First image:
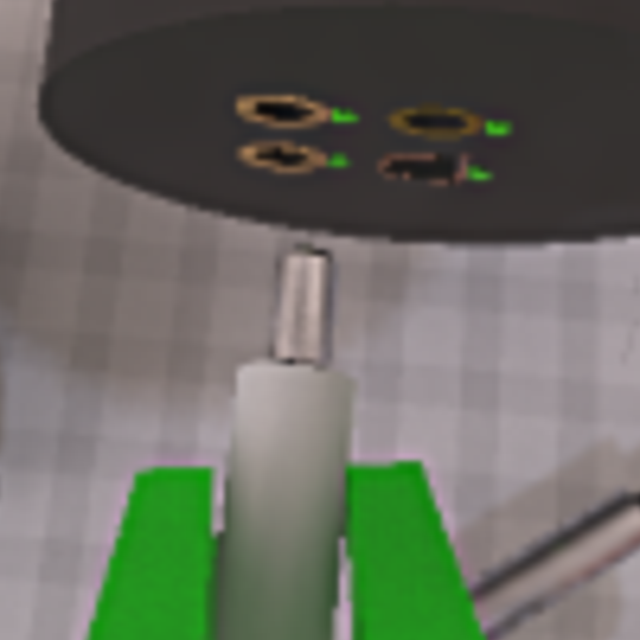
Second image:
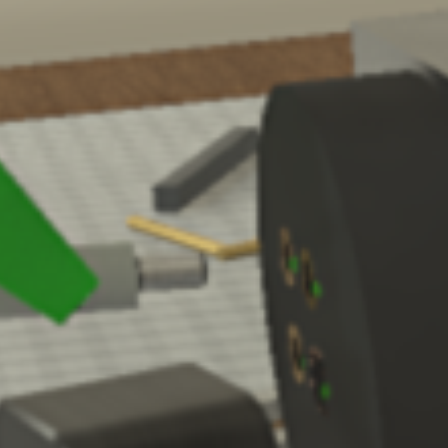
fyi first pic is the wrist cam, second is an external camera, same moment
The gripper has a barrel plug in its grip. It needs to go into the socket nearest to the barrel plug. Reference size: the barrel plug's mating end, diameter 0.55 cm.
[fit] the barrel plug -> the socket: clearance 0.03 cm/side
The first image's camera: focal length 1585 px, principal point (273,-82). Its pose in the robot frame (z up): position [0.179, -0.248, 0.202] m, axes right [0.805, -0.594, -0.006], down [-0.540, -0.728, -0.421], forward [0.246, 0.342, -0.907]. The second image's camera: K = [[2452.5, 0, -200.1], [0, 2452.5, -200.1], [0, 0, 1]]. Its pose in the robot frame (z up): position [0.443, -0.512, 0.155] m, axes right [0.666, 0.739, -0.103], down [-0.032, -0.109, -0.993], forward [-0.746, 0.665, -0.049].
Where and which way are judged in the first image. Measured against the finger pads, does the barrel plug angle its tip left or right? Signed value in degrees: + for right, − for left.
8
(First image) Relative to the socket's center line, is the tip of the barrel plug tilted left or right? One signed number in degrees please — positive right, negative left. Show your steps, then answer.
Tip at (311,253)
30 mm back along its center line: (273,609)
If it were straight, that would be at (286,610)
The difference has a component of 13.4 px left
At about 12.04 px/mm, that's 13.4 / 12.04 = 1.1 mm
Its rear end leans asin(1.1 / 30) = 2° that way, so its tip points right
So: 2
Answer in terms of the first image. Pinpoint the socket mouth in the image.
(282,110)
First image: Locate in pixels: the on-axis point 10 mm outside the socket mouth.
(274,214)
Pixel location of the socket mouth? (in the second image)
(287,256)
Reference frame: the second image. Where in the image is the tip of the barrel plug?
(205,269)
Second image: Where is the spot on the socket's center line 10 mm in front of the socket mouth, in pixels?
(223,263)
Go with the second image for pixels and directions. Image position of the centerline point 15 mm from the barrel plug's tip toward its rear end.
(108,276)
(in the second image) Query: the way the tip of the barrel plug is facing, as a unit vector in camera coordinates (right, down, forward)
[1.00, -0.08, -0.02]
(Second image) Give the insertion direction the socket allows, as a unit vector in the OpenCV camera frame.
[0.99, -0.10, 0.02]
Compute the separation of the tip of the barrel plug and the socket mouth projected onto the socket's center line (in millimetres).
13.4 mm
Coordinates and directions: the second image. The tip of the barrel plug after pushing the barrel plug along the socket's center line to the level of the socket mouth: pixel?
(292,260)
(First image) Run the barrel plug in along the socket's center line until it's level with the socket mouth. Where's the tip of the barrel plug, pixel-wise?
(320,112)
